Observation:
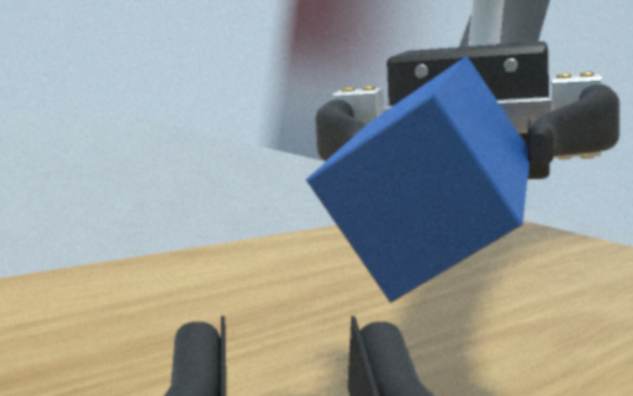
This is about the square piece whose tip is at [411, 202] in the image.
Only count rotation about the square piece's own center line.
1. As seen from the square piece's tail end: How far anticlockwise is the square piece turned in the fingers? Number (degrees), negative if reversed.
-31
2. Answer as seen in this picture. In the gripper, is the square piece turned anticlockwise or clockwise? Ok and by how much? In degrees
anticlockwise, 31 degrees
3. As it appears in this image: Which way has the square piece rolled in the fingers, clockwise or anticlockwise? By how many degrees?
anticlockwise, 31 degrees
